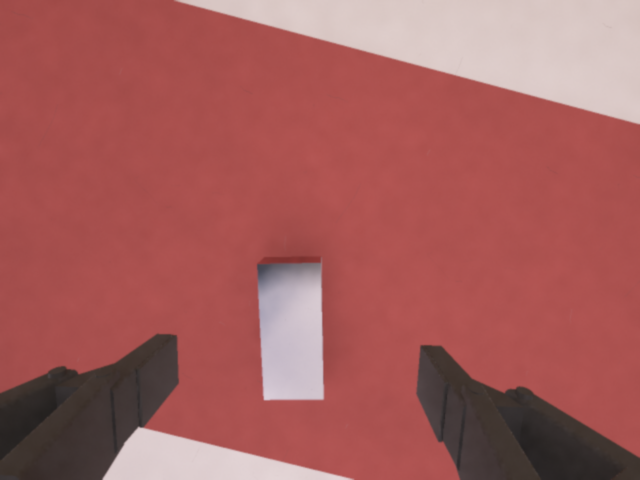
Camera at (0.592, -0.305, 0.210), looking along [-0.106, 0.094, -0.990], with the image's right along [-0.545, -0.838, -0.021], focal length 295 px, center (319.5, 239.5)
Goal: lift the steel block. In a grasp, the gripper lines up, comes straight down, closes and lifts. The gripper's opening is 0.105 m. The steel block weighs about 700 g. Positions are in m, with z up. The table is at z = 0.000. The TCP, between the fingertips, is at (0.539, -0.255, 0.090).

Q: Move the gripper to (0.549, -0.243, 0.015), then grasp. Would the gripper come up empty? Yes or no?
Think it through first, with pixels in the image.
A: Open fingertips: (208, 297) and (360, 303)
Their height above the table: 0.015 m
Way in: clear.
The fingers overlap it by 0.008 m from their tips.
Width at the pads: 0.043 m
Once gripped, the pads press on it about 5° from head-on.
Weight: about 700 g
Center of mass: (293, 326), 0.020 m horizontally from the middle of where it's gripped
The pads can hold that.
Answer: No

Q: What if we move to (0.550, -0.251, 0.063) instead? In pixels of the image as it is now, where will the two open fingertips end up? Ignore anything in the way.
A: (184, 318) and (383, 326)

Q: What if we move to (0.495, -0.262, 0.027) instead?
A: (271, 354) and (430, 361)

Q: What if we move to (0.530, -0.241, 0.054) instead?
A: (200, 349) and (385, 357)

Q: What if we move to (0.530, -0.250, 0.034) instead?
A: (224, 326) and (391, 333)
